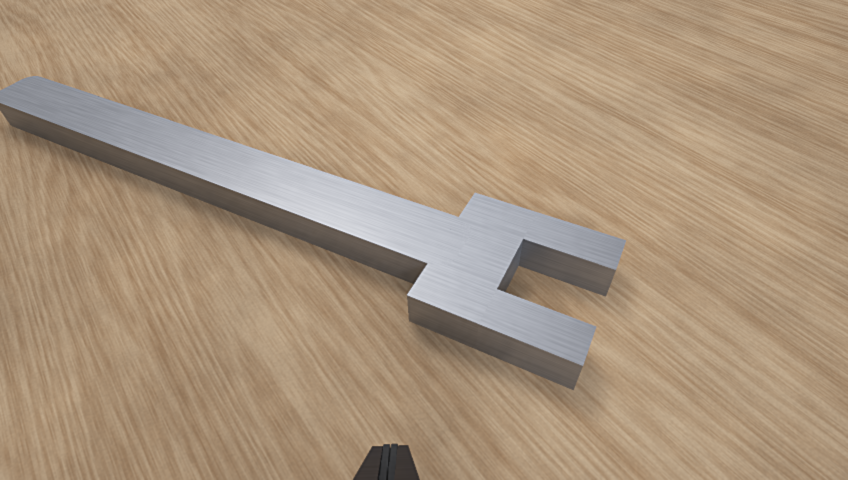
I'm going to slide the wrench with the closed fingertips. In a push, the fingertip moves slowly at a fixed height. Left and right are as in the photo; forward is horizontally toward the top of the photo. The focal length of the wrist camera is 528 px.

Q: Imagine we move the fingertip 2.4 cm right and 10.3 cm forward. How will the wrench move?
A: It slides, and turns counterclockwise by about 20° (seen from above).
